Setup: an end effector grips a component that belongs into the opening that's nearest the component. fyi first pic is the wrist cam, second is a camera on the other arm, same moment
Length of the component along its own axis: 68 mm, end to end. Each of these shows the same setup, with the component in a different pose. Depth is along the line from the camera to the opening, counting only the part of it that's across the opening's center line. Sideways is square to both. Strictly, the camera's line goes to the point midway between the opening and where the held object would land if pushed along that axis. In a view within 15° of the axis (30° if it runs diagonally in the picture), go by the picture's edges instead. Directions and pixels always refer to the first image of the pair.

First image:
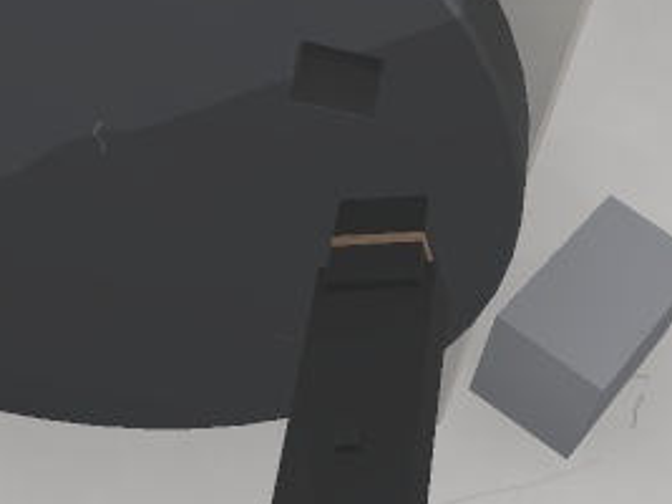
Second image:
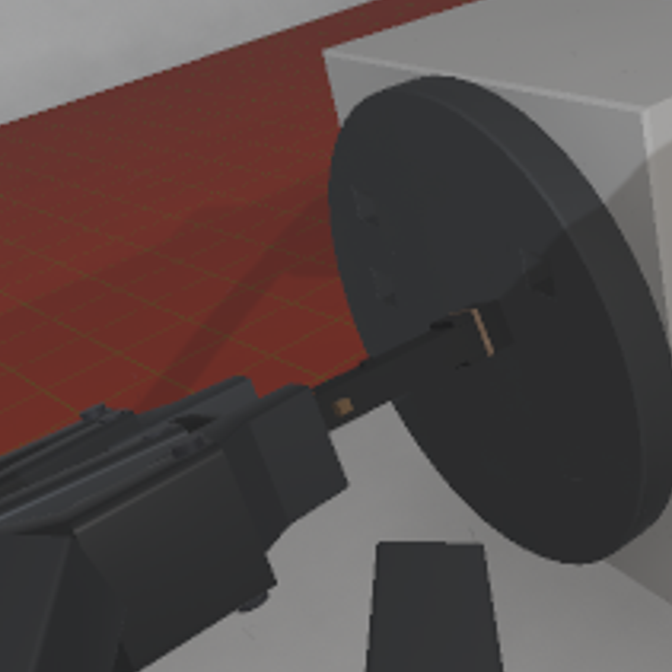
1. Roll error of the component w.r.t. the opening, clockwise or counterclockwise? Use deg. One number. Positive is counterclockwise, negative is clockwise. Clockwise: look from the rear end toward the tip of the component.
21
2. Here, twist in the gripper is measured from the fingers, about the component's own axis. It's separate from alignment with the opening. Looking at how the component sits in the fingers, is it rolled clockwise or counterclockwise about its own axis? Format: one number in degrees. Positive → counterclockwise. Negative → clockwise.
4
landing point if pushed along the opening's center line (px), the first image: (416, 99)

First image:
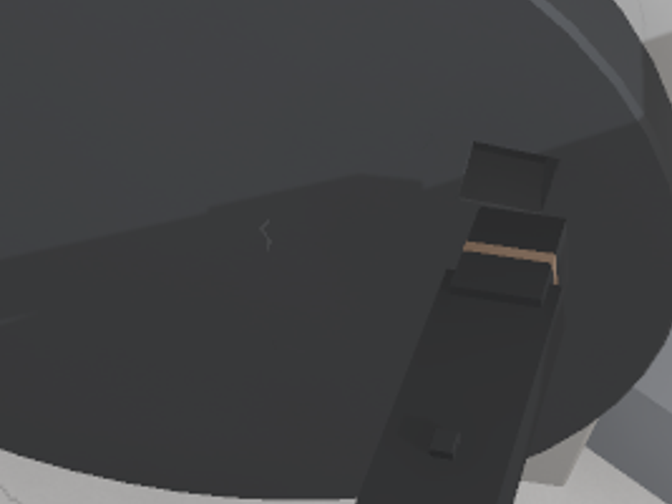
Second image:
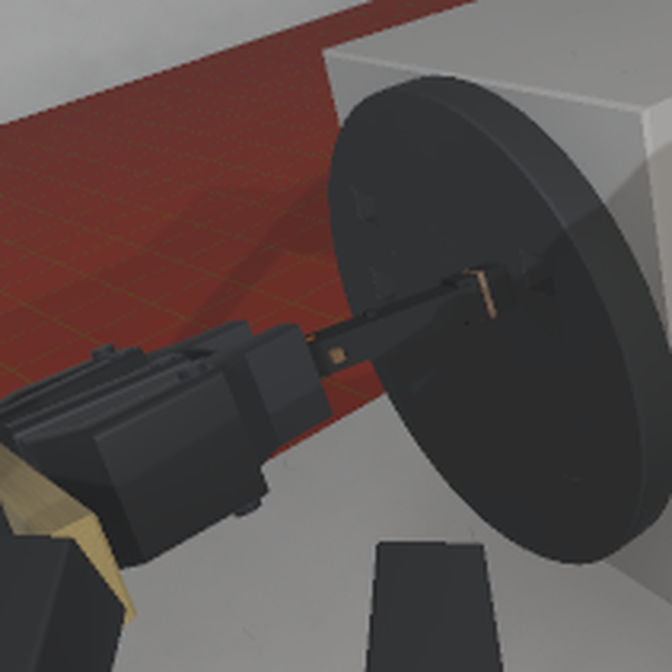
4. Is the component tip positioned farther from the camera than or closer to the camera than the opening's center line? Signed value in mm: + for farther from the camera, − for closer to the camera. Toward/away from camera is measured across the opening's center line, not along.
-2.4
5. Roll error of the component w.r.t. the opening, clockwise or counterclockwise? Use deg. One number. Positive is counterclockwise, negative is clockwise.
16
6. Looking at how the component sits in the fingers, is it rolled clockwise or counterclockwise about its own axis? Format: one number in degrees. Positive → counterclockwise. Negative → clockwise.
0
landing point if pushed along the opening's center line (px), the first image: (533, 166)

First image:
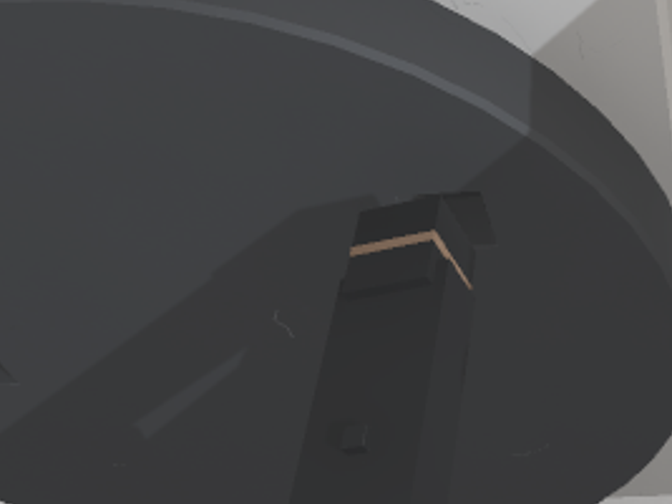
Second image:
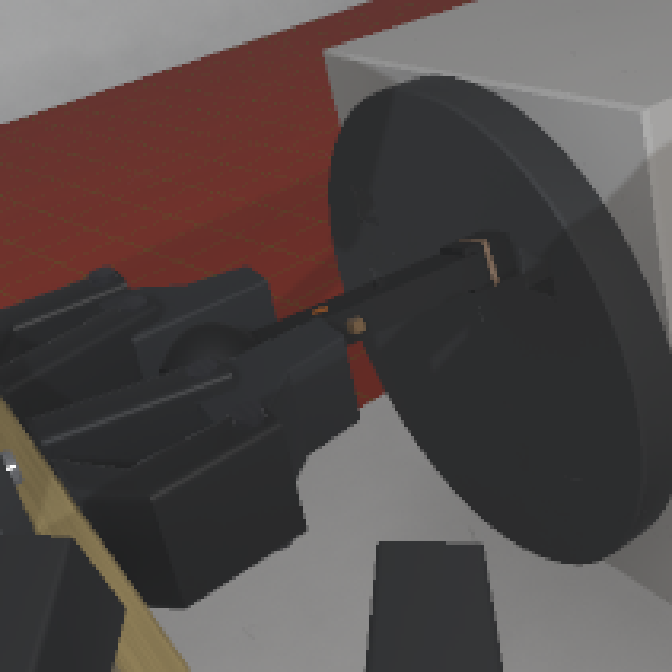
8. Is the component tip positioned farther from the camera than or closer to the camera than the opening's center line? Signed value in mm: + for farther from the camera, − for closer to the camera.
-7.6
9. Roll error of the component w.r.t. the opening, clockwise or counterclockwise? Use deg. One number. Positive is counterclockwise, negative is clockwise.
11
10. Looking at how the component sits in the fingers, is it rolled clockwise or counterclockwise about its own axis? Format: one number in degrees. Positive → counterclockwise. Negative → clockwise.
18
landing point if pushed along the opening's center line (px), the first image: (429, 171)

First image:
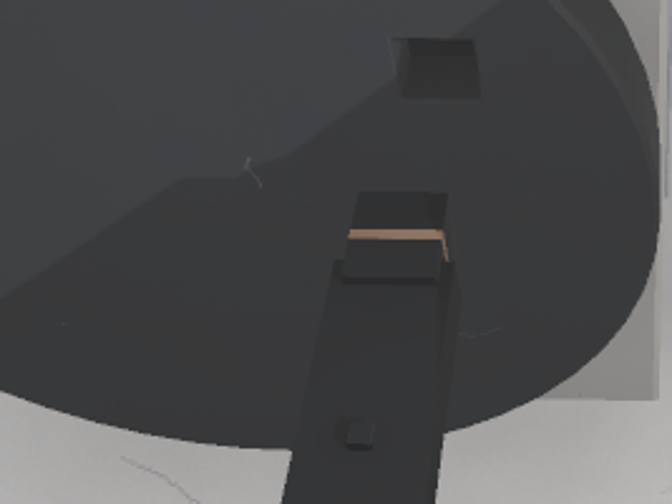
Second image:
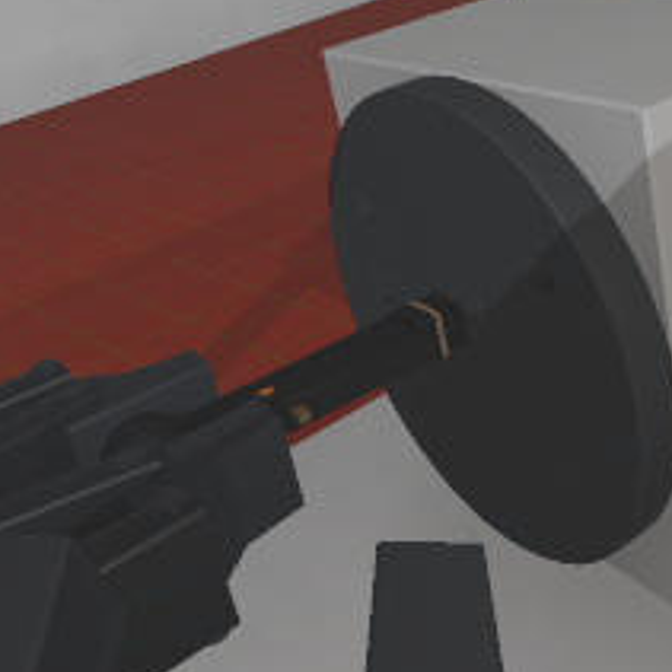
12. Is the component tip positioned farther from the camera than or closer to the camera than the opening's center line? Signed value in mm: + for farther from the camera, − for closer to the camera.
0.0
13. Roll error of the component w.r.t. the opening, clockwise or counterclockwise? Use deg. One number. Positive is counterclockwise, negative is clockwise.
0
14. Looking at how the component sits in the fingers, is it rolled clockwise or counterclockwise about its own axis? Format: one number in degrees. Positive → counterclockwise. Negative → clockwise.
0
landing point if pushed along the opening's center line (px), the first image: (436, 70)

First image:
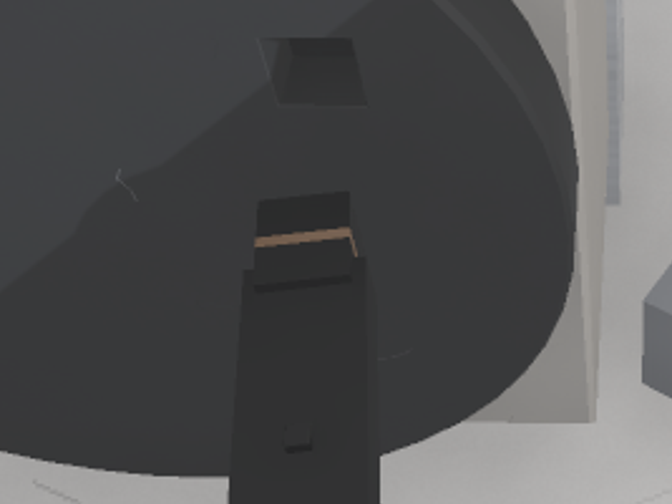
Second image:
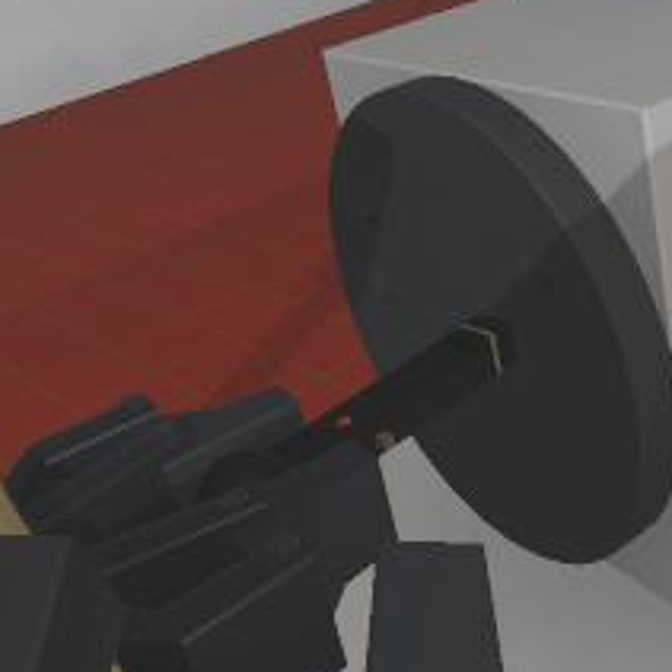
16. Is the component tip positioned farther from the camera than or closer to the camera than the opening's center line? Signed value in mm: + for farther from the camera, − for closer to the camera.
7.8
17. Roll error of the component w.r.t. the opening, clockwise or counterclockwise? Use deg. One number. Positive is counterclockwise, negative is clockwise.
0
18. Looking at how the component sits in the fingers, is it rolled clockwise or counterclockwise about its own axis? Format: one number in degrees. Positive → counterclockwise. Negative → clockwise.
0
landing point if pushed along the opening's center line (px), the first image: (334, 133)
